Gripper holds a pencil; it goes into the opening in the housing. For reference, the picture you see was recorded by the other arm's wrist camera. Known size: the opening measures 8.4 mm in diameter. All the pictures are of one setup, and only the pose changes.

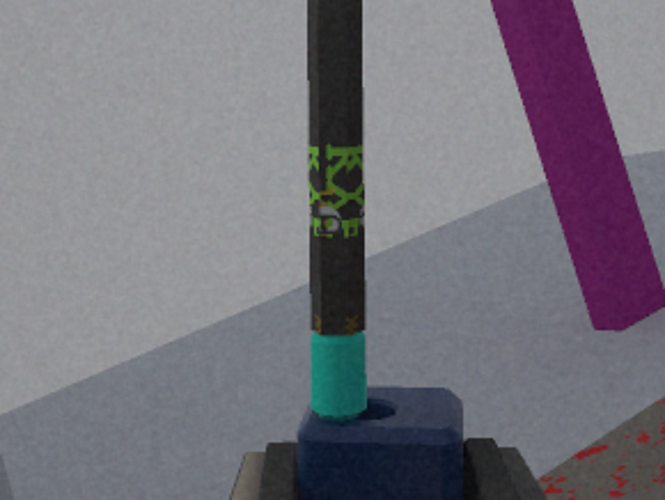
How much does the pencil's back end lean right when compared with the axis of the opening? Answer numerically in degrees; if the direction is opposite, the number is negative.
0
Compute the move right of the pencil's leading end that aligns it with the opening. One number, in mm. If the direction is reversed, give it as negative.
3.8
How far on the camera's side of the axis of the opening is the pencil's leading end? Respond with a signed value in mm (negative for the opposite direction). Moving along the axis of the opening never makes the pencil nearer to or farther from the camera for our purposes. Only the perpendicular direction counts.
2.3
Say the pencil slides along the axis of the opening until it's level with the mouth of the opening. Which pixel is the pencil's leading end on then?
x=339, y=414

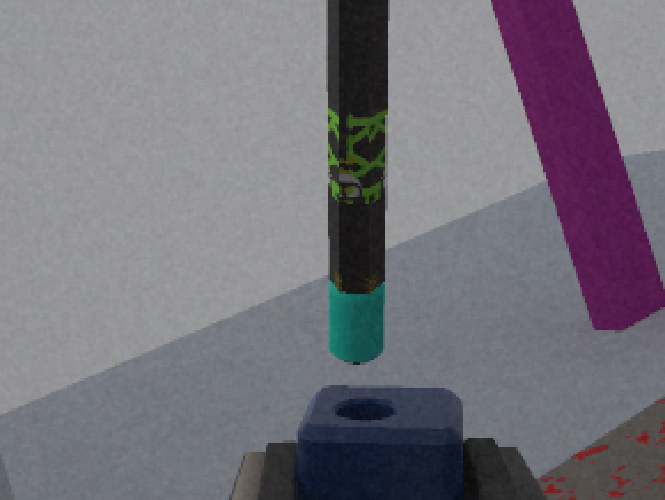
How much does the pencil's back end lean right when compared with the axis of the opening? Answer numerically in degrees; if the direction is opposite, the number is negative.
1
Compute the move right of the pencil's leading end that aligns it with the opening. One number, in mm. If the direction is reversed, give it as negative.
1.2
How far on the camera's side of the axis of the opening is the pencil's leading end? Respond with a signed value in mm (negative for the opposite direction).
0.5
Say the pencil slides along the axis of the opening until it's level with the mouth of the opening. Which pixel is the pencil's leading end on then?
x=357, y=410

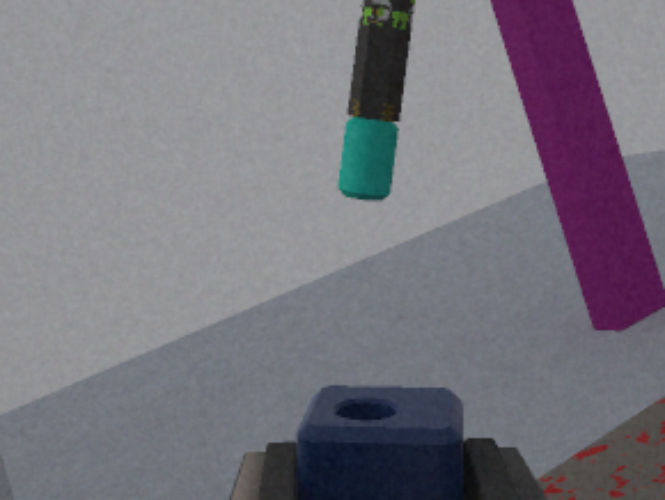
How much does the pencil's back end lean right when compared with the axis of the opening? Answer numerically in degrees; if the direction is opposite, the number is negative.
8
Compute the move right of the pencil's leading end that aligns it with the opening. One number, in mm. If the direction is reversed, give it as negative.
0.1
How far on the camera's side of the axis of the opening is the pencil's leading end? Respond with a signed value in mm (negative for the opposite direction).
-4.2
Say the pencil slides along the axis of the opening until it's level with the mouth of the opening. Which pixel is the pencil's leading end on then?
x=365, y=399

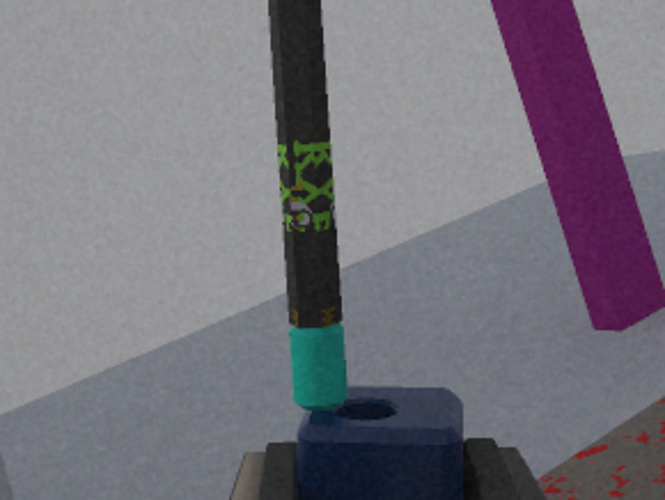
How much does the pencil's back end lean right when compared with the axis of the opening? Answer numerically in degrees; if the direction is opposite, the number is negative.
-3
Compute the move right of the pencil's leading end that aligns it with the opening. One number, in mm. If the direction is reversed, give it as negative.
6.4
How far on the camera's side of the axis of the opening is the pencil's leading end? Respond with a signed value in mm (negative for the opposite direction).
-1.1
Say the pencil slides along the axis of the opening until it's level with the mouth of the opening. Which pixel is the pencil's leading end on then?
x=321, y=406

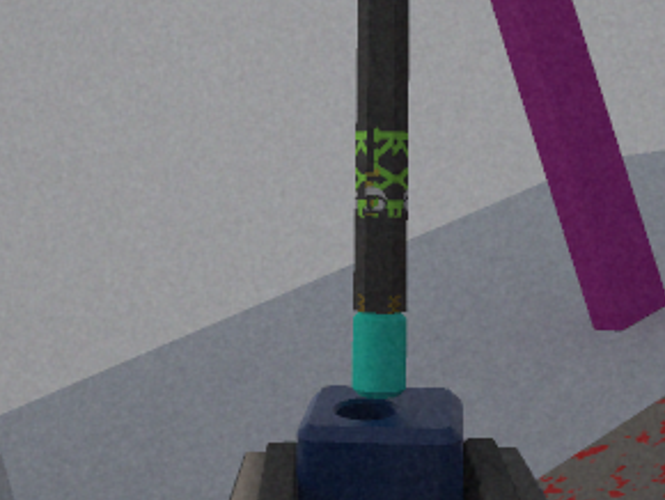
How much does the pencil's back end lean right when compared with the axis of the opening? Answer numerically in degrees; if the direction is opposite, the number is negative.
1
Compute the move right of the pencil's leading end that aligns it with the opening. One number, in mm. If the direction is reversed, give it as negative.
-1.8
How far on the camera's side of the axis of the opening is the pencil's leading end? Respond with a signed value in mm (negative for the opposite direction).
-1.1
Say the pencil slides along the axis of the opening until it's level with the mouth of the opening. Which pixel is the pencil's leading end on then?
x=379, y=406

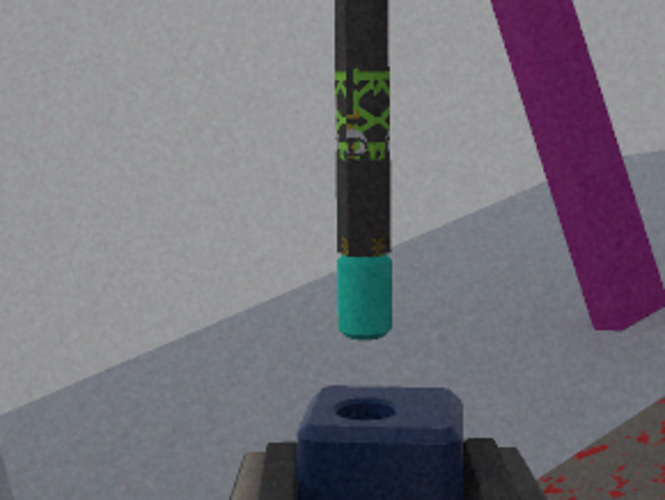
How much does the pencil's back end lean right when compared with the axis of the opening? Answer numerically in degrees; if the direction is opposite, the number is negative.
0
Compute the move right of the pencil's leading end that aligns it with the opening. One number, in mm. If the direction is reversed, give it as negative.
0.0
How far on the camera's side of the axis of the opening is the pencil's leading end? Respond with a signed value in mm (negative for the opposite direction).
0.0
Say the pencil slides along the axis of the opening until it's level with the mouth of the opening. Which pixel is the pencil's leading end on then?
x=366, y=408

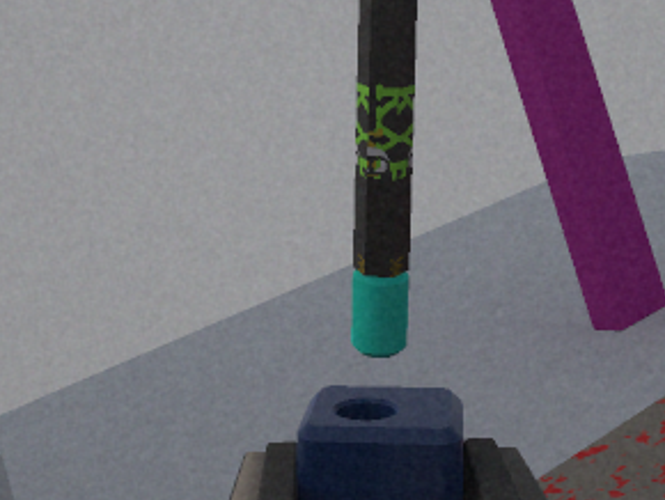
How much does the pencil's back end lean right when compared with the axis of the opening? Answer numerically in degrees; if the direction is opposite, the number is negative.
2
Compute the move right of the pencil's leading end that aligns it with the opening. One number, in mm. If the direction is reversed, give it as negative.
-1.9
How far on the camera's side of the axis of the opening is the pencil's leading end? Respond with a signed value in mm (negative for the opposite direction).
3.4
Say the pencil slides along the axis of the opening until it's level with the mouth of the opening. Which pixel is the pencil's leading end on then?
x=379, y=417

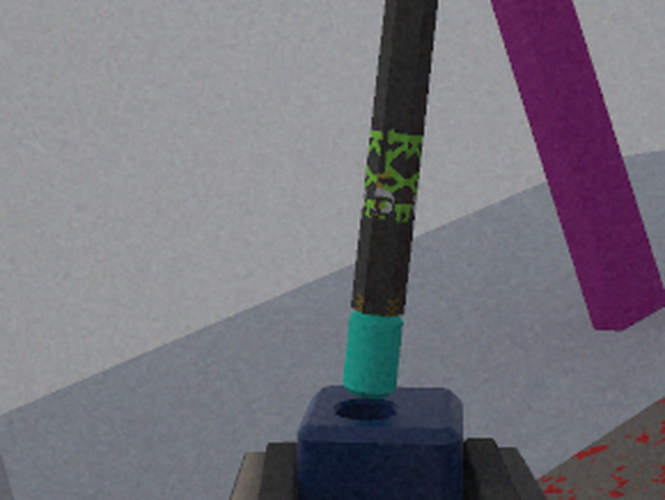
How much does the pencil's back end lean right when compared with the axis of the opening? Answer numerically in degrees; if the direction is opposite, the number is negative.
7
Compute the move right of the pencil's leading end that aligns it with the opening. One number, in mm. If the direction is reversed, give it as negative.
-0.3
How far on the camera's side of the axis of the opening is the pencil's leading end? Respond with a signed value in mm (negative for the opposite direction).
-1.5
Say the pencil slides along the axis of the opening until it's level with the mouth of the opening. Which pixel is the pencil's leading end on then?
x=368, y=405
